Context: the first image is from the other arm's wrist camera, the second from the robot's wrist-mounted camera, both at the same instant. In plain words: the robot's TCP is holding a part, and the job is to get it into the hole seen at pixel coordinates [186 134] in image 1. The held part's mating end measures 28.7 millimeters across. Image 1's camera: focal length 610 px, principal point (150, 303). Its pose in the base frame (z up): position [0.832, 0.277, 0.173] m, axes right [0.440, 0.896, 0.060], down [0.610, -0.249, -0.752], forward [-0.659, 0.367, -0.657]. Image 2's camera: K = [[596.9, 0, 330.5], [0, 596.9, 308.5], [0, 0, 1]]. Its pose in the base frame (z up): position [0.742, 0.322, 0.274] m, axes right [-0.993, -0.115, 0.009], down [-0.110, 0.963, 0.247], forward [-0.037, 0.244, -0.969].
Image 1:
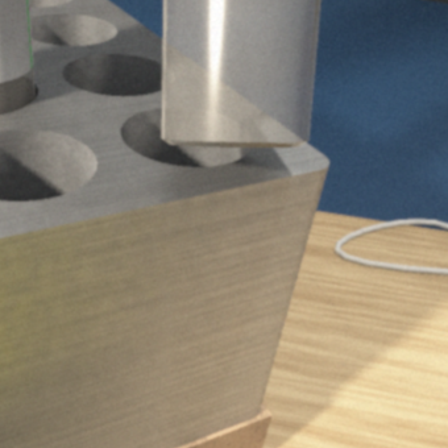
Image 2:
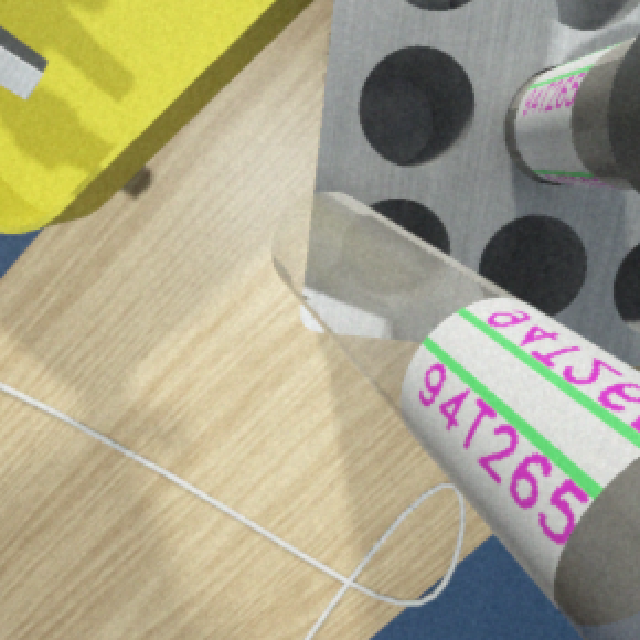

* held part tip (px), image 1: (233, 144)
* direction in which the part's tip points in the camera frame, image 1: [-0.01, 0.96, 0.29]
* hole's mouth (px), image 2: (395, 254)
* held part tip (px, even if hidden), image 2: (323, 244)
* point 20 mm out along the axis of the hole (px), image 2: (405, 267)
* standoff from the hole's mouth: 7.4 mm
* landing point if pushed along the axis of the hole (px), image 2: (323, 241)
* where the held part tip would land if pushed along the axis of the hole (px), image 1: (228, 177)
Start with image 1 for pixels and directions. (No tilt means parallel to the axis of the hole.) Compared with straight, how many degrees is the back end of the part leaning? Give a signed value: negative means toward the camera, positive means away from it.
+24°
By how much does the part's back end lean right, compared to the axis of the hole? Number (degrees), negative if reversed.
-6
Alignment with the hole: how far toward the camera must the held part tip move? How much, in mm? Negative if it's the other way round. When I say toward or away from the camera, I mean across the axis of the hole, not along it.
-17.6
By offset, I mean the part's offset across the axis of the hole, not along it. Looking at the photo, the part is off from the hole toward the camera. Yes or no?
Yes
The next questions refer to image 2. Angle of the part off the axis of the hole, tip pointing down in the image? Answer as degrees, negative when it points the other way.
-11
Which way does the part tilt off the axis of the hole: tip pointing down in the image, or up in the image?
up
